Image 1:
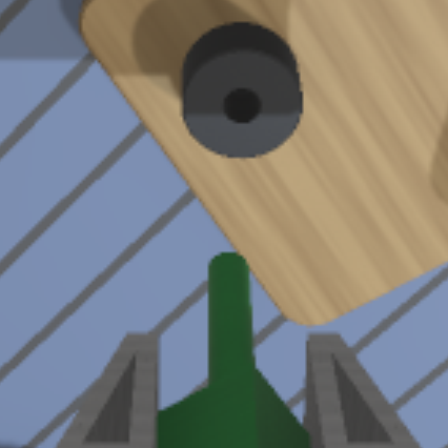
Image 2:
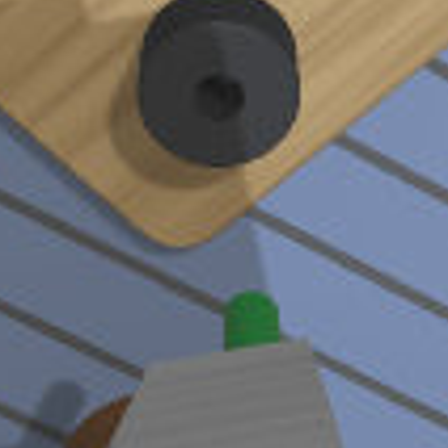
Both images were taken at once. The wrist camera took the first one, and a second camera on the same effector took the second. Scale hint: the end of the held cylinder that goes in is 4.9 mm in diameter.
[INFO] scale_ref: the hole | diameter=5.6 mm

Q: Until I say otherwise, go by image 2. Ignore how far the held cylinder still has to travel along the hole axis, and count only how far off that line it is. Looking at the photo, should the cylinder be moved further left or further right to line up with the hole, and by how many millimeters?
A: Further left, 2.6 mm
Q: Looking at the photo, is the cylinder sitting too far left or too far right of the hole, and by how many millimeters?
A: Too far right, 2.6 mm
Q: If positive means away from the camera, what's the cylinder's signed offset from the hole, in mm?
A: +2.3 mm
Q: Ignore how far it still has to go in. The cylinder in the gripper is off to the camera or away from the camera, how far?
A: Away from the camera, 2.3 mm.
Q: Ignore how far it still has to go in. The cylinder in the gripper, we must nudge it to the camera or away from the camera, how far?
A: To the camera, 2.3 mm.
